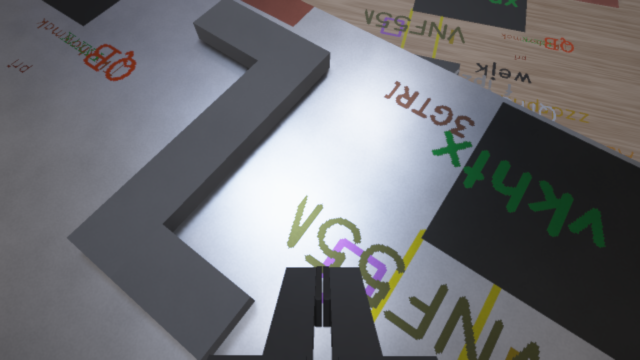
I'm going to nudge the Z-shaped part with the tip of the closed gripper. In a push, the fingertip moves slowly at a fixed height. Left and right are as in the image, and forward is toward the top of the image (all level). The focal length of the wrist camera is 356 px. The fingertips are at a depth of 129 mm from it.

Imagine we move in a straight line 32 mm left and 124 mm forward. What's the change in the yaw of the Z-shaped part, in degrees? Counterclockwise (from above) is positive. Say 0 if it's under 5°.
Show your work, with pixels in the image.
The push goes from (322, 277) to (261, 34).
In the image, it goes mostly up.
The center of mass is at (219, 139).
The push's line passes right of the center of mass.
Pushing up, right of the center of mass, turns it counterclockwise.
Answer: 25
